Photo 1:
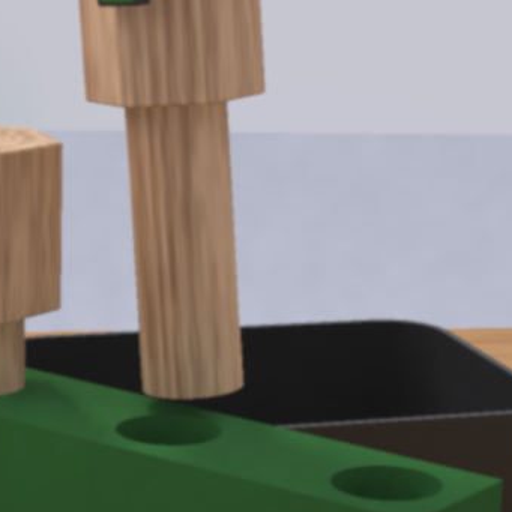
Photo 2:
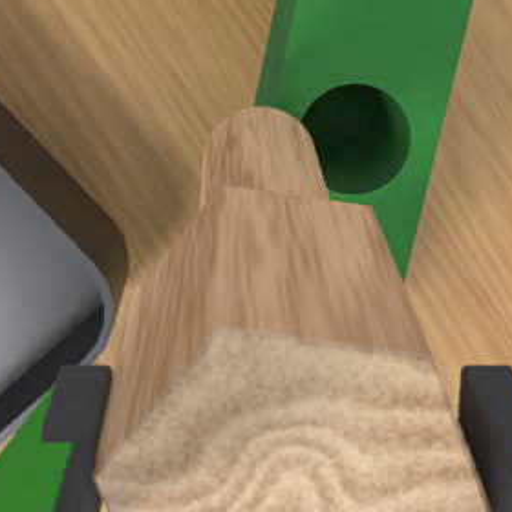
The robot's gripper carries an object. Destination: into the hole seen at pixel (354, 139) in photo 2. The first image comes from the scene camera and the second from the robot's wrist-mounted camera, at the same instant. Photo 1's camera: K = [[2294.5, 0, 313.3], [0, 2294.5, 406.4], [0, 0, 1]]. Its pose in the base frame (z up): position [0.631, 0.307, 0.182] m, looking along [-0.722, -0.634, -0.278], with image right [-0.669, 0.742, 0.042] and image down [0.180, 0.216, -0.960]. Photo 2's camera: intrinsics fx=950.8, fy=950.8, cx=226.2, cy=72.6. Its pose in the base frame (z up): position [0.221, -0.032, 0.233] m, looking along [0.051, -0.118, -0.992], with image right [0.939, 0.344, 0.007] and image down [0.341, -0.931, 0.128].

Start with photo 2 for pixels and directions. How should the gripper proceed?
Swing the object's tail end 5.7 degrees toward the top of the picture, pivoting on its tip. Shift the object 21.3 mm right and 3.7 mm toward the top of the picture. Then guide it straight in.
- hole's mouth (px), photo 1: (168, 429)
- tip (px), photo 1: (192, 386)
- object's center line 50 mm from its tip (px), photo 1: (180, 183)
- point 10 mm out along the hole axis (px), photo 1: (169, 389)
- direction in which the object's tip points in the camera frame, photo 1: [0.05, 0.97, 0.24]
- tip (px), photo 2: (259, 160)
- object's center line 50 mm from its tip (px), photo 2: (269, 255)
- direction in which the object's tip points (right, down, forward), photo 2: [0.00, -0.23, 0.97]
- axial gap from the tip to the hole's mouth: 4.8 mm
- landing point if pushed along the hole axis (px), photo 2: (258, 156)
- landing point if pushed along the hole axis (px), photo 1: (192, 405)
